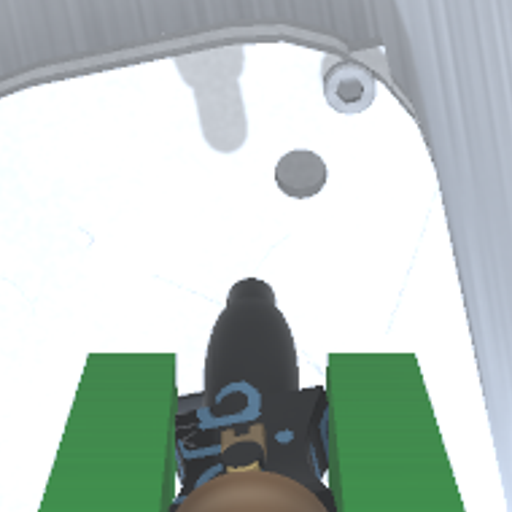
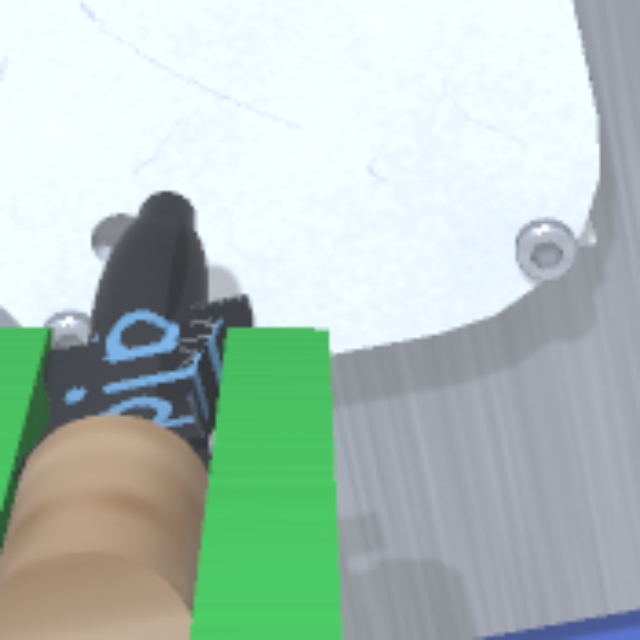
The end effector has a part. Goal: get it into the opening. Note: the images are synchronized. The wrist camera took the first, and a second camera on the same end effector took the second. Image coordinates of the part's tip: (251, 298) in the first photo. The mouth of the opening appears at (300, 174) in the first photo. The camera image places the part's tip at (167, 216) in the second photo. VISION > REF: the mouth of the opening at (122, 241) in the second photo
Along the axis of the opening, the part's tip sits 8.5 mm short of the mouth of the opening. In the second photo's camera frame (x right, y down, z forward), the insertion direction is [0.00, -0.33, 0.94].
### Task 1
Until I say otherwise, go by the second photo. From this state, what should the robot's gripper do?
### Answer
Swing the part's back end 2.6° away from the camera, pivoting on its tip. Move the part 3 mm left and 8 mm away from the camera. Then slide it straight in.
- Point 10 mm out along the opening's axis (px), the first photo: (304, 223)
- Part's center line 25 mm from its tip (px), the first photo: (251, 486)
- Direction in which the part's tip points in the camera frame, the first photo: [0.00, -0.27, 0.96]
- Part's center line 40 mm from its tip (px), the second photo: (95, 610)
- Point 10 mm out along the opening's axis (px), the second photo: (106, 322)
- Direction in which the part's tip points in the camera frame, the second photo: [0.00, -0.29, 0.96]
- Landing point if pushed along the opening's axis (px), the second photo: (177, 151)
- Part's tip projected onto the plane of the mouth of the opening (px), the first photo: (251, 253)
